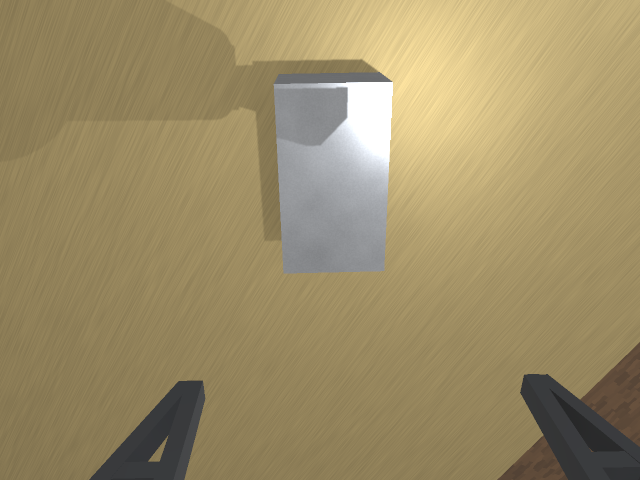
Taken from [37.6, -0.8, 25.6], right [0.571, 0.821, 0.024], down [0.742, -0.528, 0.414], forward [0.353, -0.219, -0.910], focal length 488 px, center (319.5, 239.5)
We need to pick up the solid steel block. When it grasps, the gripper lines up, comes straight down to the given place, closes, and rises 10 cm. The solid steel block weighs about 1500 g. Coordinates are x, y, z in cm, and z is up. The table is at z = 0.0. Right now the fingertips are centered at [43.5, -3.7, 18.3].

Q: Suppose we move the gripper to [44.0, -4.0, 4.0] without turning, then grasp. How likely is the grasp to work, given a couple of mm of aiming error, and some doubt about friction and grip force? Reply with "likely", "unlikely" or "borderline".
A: borderline

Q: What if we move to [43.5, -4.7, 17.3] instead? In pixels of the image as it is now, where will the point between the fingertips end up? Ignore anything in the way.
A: [319, 377]

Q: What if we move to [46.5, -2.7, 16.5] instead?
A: [456, 399]
